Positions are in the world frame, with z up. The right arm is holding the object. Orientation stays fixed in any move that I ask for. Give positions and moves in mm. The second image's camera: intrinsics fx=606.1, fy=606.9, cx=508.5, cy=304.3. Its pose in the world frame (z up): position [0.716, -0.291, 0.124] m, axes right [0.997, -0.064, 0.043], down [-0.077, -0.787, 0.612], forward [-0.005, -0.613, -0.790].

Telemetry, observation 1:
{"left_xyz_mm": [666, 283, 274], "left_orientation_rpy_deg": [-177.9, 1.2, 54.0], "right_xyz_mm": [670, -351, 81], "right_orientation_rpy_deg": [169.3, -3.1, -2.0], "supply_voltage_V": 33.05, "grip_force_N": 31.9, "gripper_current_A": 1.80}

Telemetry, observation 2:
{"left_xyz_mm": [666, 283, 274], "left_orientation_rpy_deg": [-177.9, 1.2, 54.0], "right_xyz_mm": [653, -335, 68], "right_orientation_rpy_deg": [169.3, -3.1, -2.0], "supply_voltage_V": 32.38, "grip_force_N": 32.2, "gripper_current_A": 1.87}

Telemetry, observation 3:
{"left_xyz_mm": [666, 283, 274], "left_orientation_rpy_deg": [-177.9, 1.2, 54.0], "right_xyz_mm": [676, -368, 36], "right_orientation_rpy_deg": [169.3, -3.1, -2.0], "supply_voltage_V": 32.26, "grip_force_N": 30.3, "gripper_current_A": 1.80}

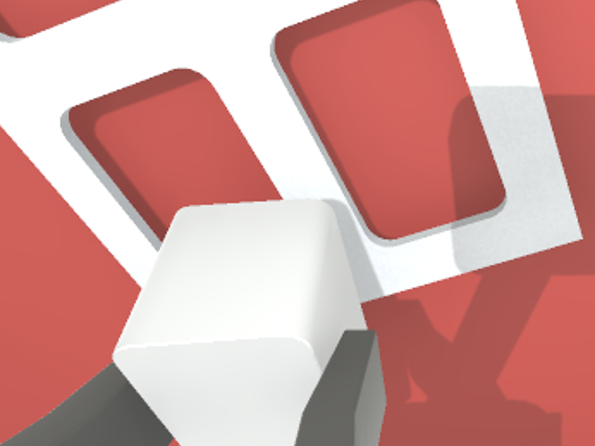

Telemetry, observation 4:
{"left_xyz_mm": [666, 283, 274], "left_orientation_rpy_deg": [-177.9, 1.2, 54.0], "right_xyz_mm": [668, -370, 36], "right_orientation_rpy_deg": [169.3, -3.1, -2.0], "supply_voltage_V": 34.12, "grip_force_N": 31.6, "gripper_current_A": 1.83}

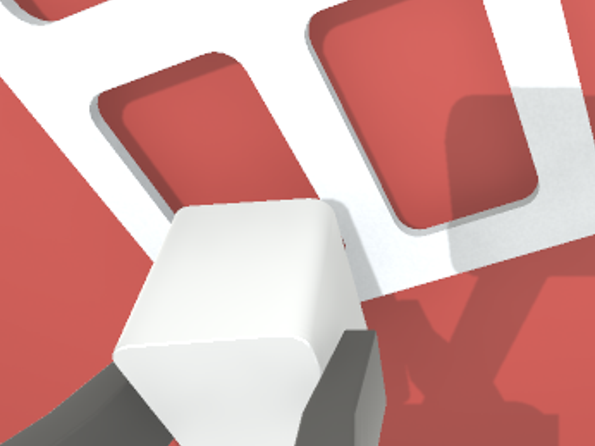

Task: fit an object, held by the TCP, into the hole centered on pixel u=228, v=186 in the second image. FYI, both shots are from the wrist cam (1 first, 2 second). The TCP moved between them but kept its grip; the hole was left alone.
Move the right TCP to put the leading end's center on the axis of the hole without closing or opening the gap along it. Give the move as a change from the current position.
[-7, 21, 0]
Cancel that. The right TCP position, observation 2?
[653, -335, 68]
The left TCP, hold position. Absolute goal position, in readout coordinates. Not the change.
[666, 283, 274]
